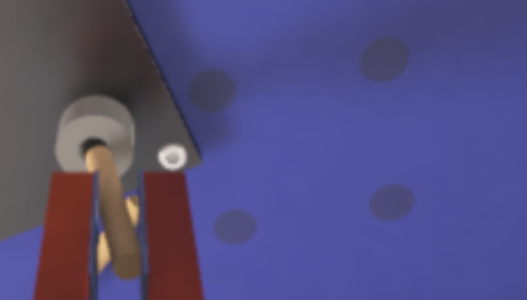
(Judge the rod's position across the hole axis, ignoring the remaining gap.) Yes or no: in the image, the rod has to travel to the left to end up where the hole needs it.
Yes
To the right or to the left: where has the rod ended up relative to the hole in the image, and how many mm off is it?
To the right, 1.1 mm
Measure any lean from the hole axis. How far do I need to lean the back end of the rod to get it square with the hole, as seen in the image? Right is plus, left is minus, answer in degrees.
-10°
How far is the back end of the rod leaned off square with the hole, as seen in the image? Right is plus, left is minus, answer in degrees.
10°
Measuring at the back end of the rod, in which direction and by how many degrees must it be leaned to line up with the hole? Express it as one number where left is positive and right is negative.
+10°
